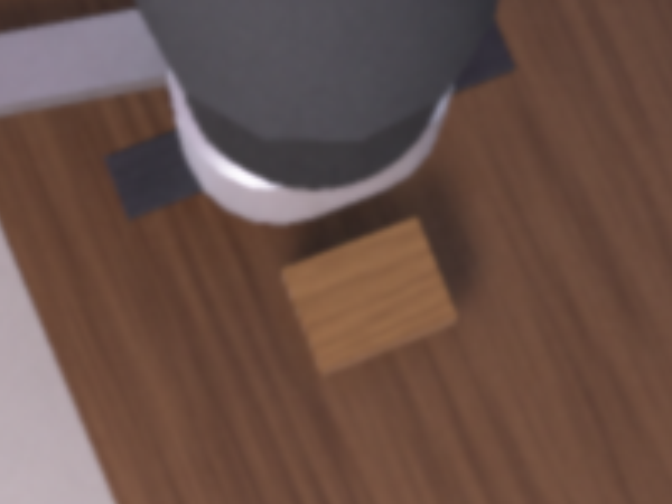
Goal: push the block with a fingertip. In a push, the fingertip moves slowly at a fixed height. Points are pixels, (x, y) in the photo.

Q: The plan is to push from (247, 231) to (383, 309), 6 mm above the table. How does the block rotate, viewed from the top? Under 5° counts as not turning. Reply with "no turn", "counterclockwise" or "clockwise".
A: counterclockwise
